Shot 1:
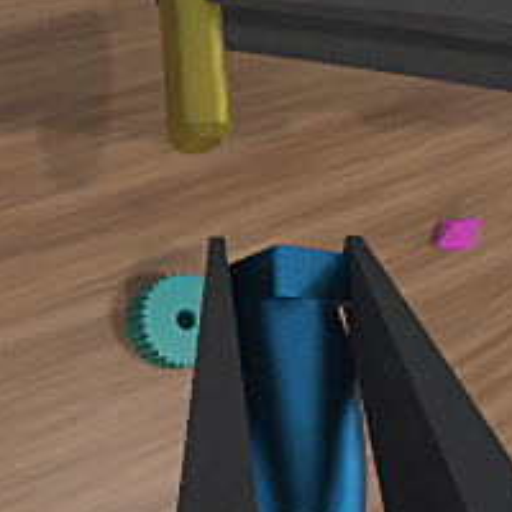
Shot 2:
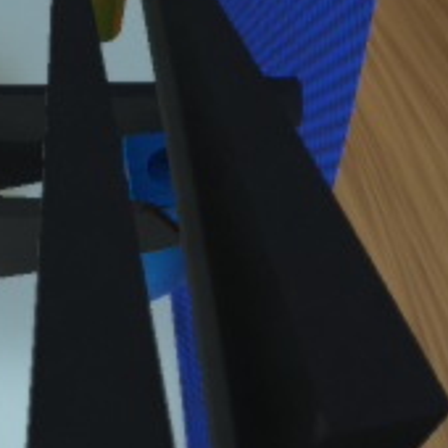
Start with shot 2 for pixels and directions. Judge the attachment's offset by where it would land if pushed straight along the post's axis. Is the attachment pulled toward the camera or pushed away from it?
pulled

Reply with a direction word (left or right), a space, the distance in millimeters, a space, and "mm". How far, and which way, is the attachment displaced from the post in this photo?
right 24 mm

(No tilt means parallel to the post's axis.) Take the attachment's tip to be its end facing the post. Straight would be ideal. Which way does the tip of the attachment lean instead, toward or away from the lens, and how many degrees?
Toward the lens, 4°

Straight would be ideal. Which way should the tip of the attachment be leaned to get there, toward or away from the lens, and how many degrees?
Away from the lens, 4°

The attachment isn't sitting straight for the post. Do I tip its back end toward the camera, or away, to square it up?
Toward
